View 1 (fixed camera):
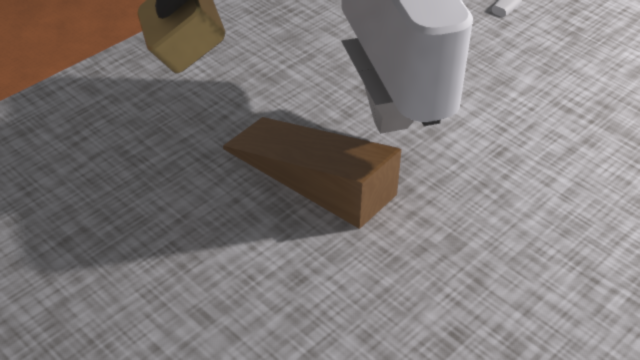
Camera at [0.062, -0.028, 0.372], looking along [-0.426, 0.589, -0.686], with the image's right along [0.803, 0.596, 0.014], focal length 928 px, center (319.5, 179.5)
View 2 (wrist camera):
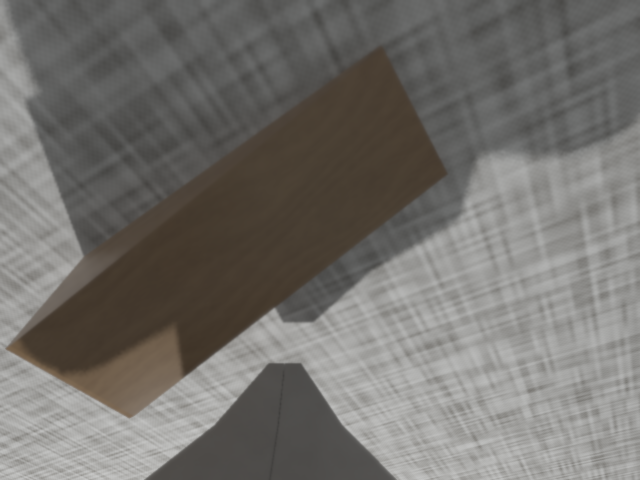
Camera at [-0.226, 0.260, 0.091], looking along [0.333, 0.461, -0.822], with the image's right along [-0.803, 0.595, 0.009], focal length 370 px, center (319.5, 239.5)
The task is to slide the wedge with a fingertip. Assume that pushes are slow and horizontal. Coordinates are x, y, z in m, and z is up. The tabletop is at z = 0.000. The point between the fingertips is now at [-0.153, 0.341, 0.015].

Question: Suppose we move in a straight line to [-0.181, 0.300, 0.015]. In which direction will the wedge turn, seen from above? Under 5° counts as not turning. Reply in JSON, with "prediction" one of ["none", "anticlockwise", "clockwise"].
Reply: {"prediction": "anticlockwise"}
